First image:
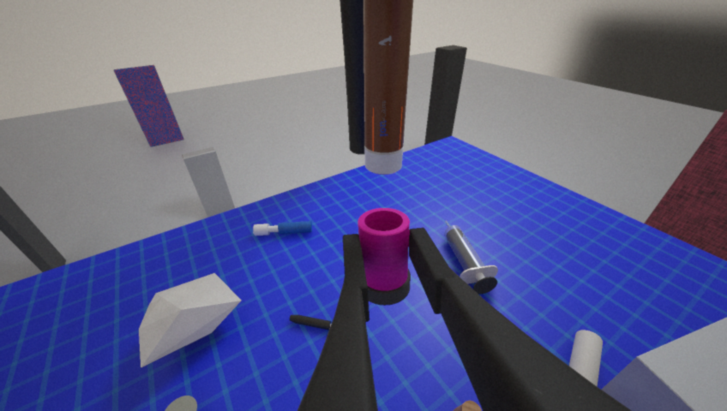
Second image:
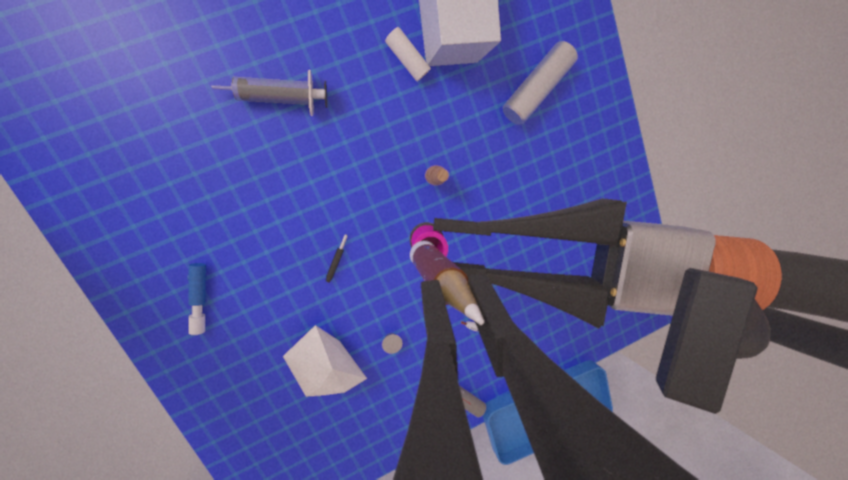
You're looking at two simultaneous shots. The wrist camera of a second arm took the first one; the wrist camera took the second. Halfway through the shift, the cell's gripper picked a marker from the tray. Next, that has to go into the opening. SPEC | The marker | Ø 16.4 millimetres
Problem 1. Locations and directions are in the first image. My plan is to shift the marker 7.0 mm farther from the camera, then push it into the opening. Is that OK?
No. That move goes the wrong way. Swing the marker's back end 2 deg left and 6 deg farther from the camera, pivoting on its leading end. Move the marker 7.0 mm closer to the camera. Then slide it straight in.
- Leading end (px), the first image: (383, 167)
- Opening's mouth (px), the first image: (383, 220)
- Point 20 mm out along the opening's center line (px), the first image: (383, 180)
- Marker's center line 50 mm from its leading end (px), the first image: (387, 39)
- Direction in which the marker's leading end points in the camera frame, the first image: [0.01, 0.82, 0.57]
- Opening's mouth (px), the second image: (430, 249)
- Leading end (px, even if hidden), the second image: (423, 254)
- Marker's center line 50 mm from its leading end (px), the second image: (441, 275)
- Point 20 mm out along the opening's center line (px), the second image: (433, 255)
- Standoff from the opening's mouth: 23.5 mm
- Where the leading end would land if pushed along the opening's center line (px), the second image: (420, 246)
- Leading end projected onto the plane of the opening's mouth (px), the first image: (383, 212)
